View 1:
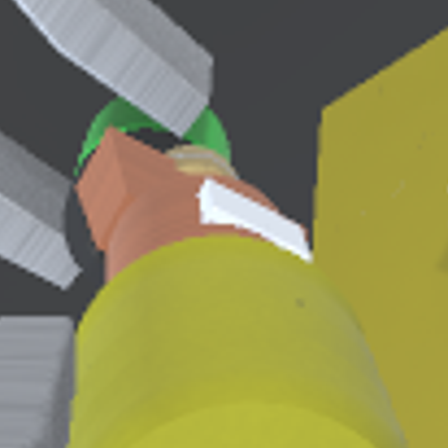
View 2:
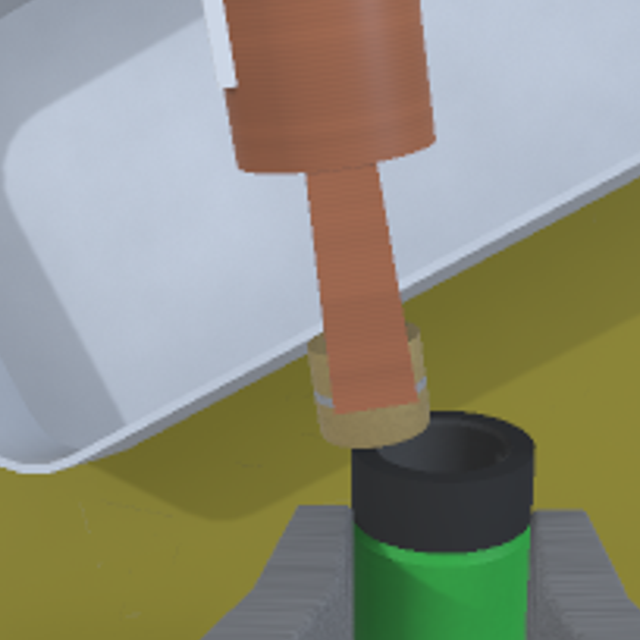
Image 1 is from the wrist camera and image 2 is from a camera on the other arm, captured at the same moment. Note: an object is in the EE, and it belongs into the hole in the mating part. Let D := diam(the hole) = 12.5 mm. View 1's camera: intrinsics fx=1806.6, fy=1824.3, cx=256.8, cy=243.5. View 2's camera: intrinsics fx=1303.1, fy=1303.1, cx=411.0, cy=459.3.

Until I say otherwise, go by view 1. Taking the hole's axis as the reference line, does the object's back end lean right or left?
right
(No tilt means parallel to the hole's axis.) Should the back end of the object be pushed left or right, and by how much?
Left, 4.3°
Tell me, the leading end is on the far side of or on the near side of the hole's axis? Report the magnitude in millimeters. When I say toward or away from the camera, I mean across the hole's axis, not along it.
5.2 mm to the near side
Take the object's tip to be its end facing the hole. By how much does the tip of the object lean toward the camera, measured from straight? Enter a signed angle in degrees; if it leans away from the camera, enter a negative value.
-6.6°
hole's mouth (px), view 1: (143, 226)
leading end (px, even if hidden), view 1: (190, 193)
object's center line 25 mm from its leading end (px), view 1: (200, 259)
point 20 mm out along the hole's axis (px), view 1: (127, 299)
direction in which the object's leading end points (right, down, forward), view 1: [-0.08, -0.28, 0.96]
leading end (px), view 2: (376, 427)
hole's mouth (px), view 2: (443, 444)
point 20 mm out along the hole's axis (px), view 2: (447, 242)
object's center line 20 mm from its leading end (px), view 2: (347, 227)
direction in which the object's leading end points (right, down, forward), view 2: [0.12, 0.92, 0.38]
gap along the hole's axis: 0.9 mm
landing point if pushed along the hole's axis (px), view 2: (376, 435)
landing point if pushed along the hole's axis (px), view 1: (190, 190)
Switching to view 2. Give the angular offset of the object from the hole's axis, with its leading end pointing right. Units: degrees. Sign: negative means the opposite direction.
7.7
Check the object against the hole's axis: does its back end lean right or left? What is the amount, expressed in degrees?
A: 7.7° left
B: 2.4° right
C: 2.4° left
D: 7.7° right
A
